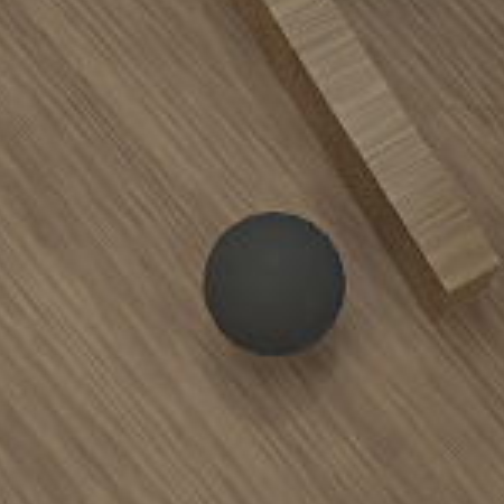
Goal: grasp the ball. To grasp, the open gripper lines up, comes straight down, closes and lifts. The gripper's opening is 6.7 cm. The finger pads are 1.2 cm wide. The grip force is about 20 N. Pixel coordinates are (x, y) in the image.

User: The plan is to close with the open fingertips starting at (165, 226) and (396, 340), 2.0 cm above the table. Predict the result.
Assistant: It's held firmly, and lifts cleanly.
